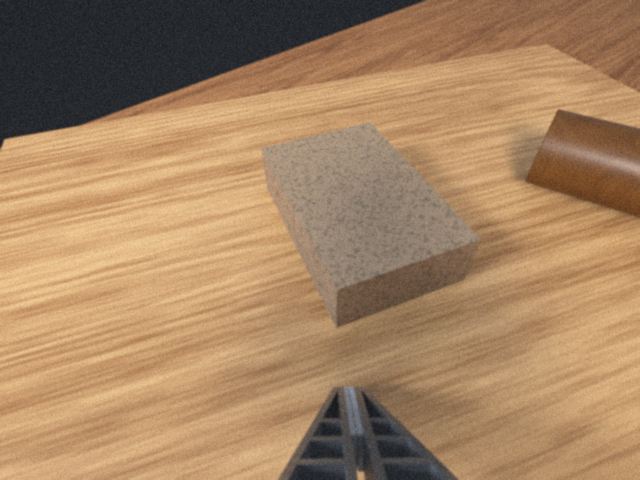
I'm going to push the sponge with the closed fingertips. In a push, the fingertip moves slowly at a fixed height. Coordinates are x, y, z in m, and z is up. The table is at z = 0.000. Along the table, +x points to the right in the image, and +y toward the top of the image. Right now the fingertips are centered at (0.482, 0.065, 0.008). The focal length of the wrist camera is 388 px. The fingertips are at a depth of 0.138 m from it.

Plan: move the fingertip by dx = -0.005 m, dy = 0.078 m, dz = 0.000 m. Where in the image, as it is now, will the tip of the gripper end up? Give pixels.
(330, 239)

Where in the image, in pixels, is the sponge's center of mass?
(355, 209)

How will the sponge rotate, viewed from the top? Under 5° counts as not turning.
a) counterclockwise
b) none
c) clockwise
c

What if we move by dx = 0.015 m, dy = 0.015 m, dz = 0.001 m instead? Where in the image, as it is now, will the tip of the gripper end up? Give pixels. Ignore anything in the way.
(387, 360)

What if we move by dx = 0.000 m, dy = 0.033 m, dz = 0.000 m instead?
(344, 319)

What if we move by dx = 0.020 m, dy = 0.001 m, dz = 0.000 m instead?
(405, 397)
